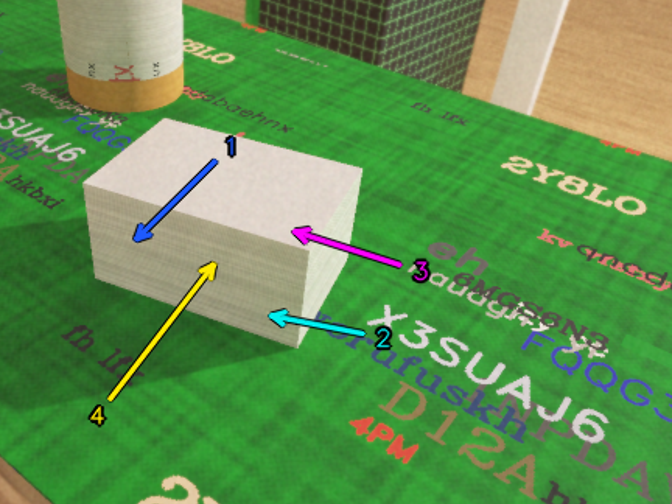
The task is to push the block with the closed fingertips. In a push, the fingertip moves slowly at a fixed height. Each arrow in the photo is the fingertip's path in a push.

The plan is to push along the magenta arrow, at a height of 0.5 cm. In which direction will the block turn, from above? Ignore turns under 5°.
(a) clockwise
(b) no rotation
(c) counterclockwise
c
